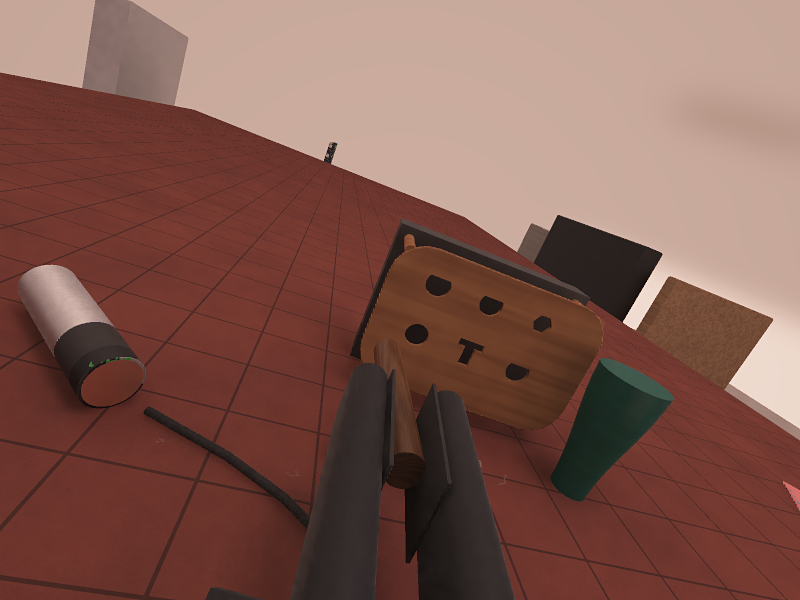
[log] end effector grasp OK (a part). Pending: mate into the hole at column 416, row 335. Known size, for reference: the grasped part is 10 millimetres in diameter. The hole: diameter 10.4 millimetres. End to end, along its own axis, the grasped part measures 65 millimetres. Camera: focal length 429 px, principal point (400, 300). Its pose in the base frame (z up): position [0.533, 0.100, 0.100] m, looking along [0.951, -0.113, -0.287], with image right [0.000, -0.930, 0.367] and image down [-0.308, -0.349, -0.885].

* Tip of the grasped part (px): (387, 351)
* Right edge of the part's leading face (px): (400, 350)
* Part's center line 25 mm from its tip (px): (392, 384)
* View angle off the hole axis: 23°
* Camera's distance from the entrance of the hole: 18.9 cm
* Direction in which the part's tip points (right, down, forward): [-0.09, -0.30, 0.95]
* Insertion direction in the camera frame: [0.00, -0.31, 0.95]
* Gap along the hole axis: 29.5 mm
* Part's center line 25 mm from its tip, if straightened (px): (385, 384)
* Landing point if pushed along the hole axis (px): (389, 322)
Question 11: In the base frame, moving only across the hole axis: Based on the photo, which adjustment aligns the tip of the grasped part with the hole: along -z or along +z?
-z
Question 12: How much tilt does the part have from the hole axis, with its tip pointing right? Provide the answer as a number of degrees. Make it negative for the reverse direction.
-5
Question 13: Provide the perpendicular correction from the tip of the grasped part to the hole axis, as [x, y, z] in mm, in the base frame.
[0.0, -13.3, -1.0]
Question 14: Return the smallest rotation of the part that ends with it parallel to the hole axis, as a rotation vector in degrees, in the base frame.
[0, -2, -5]
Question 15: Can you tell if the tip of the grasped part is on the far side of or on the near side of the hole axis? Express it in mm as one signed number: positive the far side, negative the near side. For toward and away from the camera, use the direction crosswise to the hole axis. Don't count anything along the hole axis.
-6.0
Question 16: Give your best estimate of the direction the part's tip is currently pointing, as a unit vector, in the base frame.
[1.00, 0.08, -0.03]
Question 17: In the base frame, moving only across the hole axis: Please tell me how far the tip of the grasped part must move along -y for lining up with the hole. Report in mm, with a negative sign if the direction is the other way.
13.3
